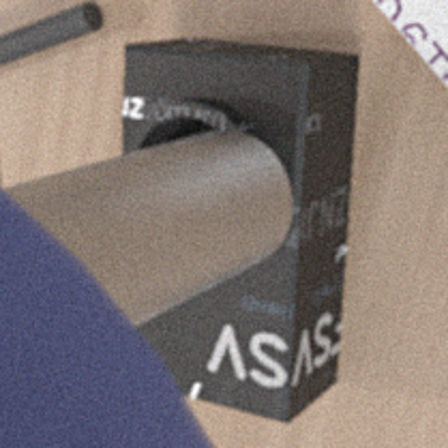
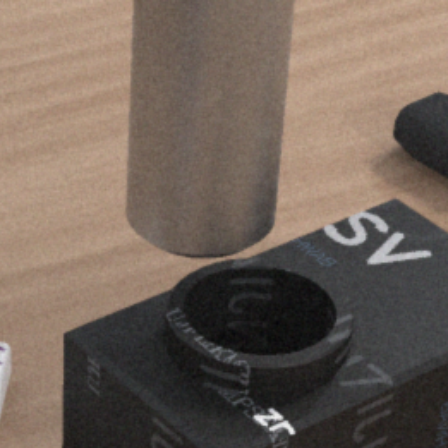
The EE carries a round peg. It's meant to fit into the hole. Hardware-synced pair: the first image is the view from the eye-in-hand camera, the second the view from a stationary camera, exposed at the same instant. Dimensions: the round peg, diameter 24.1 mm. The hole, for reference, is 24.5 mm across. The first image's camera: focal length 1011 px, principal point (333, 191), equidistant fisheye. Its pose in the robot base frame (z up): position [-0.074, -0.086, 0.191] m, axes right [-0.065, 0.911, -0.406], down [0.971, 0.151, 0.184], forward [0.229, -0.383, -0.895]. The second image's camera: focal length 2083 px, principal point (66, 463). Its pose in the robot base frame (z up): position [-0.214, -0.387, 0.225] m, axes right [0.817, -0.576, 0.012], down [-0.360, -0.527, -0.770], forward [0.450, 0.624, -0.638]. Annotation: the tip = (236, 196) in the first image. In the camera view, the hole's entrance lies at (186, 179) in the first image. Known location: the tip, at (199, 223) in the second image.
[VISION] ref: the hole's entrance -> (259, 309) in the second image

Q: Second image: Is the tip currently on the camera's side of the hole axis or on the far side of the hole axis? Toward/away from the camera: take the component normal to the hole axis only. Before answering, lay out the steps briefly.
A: The second image: tip at (199, 223), hole at (259, 309)
The first image: tip at (236, 196), hole at (186, 179)
Let g be the gap along the axis, d the offset away from the second image's camera, and s the offset to the right in the second image
s ≈ -10.6 mm
In the second image it looks 13.0 mm out along the axis: 0.82 g + 0.58 d + 0.01 s = 13.0
In the first image it looks 5.5 mm across the axis (down is positive): 0.9 d + 0.43 s = 5.5
Solving: g = 8.1 mm, d = 11.2 mm
So: Far side

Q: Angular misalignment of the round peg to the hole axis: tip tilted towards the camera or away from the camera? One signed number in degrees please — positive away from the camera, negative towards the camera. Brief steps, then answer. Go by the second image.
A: If it were straight, the round peg would be seen about 57° from end-on
It's seen about 57° from end-on
Its rear end leans 57 - 57 = 0°
So: 0

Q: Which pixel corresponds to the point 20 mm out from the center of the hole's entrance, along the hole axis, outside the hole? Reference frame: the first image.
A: (125, 200)

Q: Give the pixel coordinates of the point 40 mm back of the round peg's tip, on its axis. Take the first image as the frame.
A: (98, 249)

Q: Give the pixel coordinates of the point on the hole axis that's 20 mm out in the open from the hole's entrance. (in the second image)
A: (269, 203)

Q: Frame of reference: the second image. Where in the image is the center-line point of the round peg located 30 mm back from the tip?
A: (210, 57)

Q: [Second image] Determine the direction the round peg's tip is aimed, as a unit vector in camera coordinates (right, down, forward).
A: [-0.01, 0.77, 0.64]

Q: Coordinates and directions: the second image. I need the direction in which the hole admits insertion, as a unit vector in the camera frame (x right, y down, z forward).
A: [-0.01, 0.77, 0.64]

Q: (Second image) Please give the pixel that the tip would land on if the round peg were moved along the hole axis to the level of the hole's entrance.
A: (197, 266)

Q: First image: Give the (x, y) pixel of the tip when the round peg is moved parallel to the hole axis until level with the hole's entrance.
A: (258, 188)

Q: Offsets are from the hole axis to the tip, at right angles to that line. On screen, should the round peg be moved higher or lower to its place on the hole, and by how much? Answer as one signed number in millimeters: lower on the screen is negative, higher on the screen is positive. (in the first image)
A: +5.9 mm
